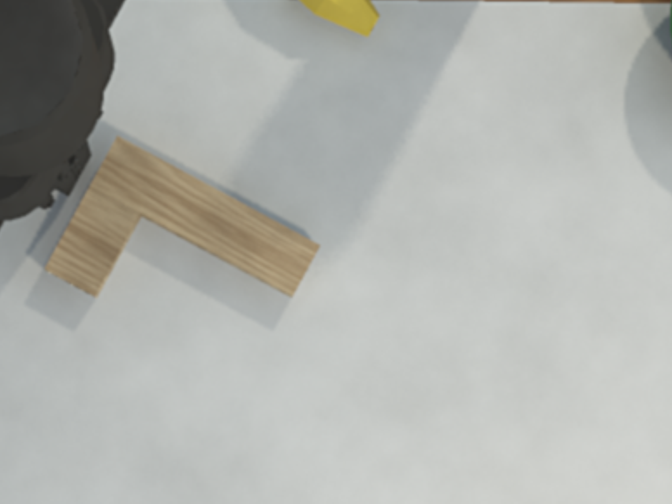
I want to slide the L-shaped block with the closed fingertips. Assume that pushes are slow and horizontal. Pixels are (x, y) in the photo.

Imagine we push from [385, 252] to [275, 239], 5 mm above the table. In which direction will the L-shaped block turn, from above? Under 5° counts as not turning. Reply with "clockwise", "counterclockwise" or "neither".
neither
